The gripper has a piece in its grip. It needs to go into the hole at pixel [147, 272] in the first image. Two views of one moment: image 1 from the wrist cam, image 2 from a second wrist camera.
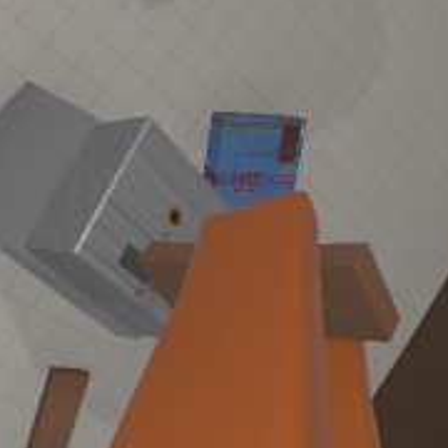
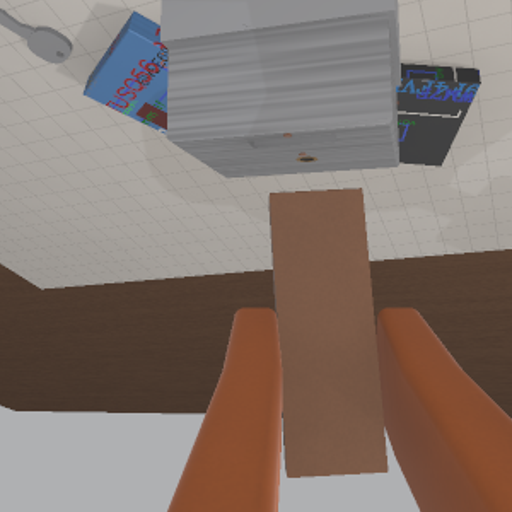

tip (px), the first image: (163, 281)
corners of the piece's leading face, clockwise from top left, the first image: (150, 241), (190, 301), (177, 318), (135, 258)
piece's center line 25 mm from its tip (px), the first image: (238, 287)
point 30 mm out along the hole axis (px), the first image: (231, 281)
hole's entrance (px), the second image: (292, 141)
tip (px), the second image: (314, 193)
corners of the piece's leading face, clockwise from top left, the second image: (269, 192), (362, 187), (357, 193), (268, 198)
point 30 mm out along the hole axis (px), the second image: (294, 264)
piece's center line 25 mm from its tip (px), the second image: (322, 302)
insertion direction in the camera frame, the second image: [0.00, -0.99, 0.17]
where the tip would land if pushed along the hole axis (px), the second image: (313, 134)
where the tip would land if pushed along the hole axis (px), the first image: (127, 276)
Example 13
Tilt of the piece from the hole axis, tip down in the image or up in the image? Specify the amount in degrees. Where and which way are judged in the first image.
1.3 degrees down
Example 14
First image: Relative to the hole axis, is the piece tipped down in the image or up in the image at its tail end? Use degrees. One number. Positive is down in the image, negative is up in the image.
-1.3
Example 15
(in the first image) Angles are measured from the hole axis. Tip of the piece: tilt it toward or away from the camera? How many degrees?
Toward, 2.7°
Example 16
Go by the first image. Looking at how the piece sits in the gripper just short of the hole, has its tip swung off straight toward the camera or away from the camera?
Its tip has swung 2.7° away from the camera.
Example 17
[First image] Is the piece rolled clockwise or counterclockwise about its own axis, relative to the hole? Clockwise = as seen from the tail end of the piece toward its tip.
clockwise
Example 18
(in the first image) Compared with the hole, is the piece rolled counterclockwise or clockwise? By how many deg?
16.2 degrees clockwise
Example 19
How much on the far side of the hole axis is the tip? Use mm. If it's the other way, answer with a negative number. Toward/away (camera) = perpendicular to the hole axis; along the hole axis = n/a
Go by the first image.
-7.3
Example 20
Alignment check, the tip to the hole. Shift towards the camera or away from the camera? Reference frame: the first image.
away
